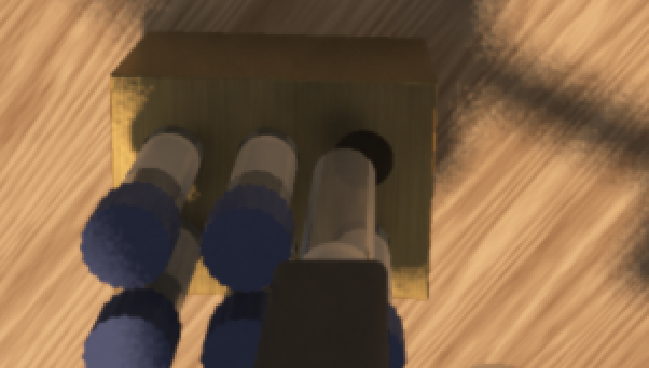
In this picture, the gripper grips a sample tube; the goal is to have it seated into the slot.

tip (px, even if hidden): (344, 175)
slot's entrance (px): (363, 159)
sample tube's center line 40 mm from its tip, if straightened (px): (342, 248)
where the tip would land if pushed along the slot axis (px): (345, 152)
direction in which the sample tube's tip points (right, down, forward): [0.01, -0.25, 0.97]

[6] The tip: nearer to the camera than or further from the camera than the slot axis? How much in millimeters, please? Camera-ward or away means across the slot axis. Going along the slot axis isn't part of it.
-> nearer, 1.7 mm

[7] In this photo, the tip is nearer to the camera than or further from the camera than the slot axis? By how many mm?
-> nearer, 1.7 mm

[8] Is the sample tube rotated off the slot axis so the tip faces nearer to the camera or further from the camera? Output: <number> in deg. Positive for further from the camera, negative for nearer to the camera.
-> -2.5

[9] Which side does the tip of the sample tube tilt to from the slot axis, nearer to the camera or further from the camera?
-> nearer

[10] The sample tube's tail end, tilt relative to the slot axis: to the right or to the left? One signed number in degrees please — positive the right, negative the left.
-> -1.4

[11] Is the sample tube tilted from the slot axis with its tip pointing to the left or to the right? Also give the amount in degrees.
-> right, 1.4°
